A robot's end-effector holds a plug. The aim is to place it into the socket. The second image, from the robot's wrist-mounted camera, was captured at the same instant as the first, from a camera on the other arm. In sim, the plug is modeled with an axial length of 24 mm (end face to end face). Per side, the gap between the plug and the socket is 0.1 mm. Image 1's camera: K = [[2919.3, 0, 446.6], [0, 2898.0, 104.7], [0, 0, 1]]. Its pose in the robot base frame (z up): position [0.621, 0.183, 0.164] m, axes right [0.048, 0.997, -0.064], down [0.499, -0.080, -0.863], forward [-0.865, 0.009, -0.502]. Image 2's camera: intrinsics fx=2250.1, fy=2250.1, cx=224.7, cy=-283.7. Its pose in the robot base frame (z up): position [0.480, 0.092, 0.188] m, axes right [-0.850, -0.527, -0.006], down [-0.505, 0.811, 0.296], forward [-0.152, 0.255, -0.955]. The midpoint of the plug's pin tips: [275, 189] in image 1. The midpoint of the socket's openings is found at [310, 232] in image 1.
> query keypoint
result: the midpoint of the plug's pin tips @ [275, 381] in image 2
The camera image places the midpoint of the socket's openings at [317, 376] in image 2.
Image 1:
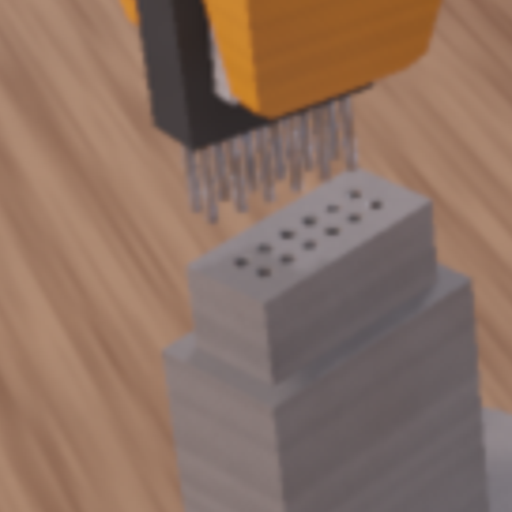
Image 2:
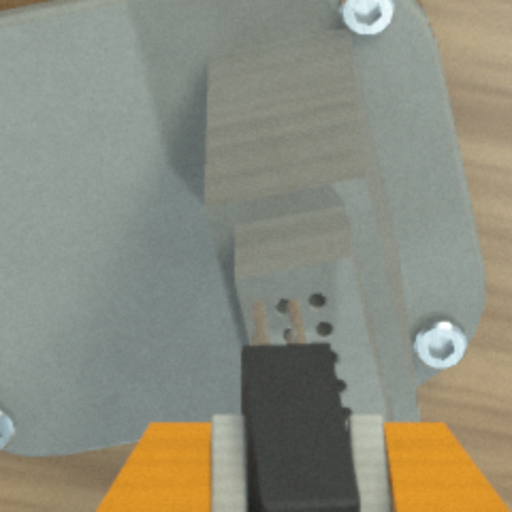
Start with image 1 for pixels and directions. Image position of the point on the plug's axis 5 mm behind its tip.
[267, 132]

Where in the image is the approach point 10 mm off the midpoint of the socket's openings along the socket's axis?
[299, 126]

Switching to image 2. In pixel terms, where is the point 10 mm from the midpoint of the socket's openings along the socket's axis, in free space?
[322, 455]

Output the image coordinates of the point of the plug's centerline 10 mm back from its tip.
[288, 468]

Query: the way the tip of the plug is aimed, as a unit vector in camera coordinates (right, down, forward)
[-0.07, -0.32, 0.94]

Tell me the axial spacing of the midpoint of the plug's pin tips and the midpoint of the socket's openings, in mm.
8 mm

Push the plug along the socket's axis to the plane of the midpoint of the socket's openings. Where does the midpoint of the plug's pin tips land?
[273, 323]

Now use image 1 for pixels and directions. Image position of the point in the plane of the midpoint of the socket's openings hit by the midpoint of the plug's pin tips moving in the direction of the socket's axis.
[284, 270]

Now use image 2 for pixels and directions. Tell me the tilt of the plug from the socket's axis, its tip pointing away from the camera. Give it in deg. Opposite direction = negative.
-2

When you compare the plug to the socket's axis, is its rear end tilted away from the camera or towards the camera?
Away

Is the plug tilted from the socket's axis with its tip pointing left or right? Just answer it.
Left

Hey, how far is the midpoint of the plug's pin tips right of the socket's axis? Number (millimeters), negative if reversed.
-3

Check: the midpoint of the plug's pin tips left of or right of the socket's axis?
Left

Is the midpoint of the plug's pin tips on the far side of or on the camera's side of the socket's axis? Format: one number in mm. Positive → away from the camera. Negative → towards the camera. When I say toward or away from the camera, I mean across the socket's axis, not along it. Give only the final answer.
-5

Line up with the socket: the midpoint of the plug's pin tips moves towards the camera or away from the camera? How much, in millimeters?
Away, 5 mm

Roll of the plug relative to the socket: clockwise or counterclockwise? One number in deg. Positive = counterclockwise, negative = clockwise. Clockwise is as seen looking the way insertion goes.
-12

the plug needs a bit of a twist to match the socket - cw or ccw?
ccw

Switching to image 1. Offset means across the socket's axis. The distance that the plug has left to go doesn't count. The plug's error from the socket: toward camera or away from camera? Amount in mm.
Toward camera, 5 mm.
